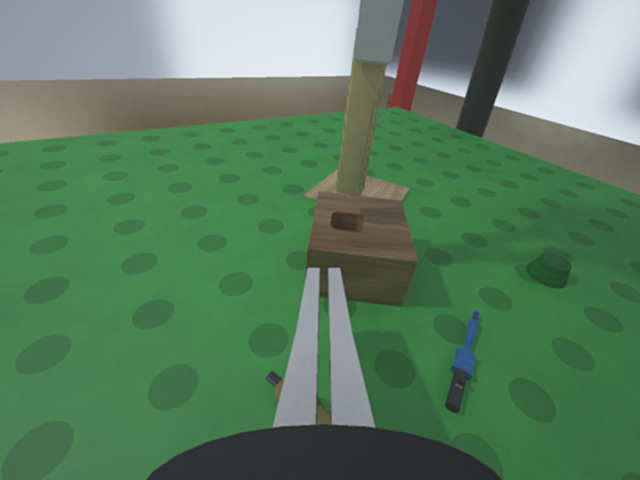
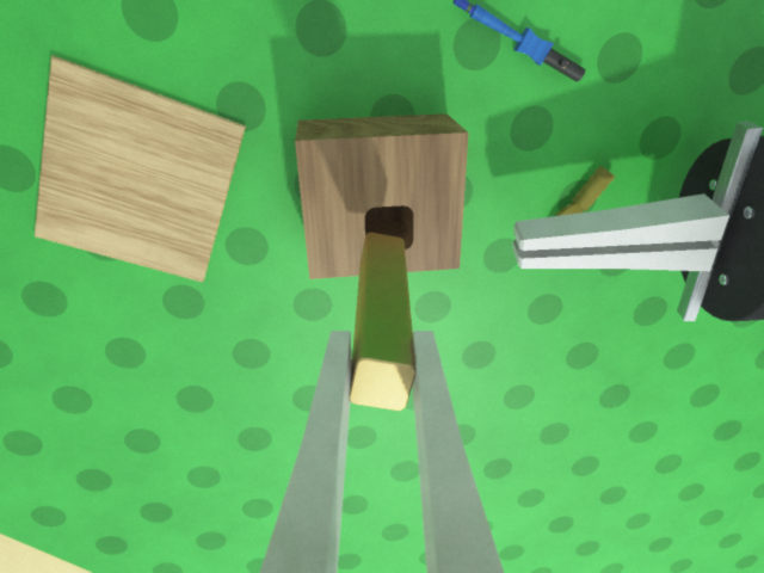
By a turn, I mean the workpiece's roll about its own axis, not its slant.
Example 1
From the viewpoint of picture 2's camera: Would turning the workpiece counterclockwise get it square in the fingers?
Yes
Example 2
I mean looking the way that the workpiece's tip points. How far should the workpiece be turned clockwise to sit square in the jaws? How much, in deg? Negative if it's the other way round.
-12
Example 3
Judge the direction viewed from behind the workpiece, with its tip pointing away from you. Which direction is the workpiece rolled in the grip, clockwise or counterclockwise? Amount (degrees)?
Clockwise, 12 deg
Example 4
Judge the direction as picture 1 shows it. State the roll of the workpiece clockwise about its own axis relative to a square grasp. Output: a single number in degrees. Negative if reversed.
12
